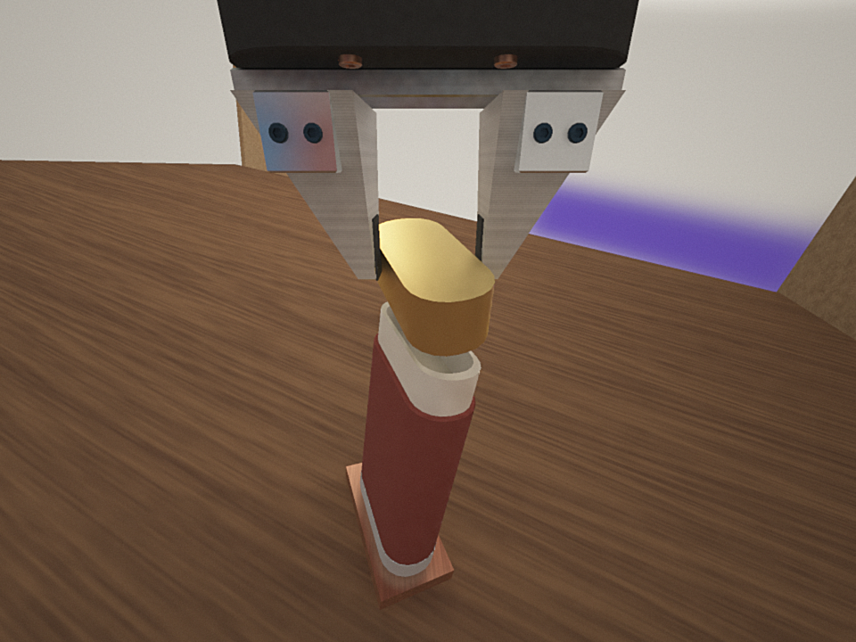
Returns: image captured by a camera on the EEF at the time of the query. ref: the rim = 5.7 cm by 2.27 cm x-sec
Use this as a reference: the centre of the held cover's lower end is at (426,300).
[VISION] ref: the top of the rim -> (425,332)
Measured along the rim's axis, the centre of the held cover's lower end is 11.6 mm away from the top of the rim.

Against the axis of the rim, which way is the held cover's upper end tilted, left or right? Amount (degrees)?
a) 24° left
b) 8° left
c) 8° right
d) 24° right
b

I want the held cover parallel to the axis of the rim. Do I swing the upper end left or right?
Right

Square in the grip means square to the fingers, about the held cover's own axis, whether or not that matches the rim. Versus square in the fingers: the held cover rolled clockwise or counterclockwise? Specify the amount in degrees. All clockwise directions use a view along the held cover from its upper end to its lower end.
Counterclockwise, 21°

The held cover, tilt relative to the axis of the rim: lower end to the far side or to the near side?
Far side

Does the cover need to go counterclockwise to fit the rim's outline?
Yes

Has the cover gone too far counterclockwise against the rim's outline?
No

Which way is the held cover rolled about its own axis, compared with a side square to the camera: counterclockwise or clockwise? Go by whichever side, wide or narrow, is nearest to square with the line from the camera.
Counterclockwise

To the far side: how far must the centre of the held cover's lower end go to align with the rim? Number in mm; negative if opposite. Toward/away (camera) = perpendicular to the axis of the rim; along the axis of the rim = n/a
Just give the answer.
-3

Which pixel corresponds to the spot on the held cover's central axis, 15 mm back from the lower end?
(426,263)

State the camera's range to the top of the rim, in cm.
12.6 cm

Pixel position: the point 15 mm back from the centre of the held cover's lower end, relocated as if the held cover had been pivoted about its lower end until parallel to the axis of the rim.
(432,261)

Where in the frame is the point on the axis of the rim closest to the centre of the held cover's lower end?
(430,304)

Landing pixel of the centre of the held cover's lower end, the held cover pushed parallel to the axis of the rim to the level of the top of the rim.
(421,328)
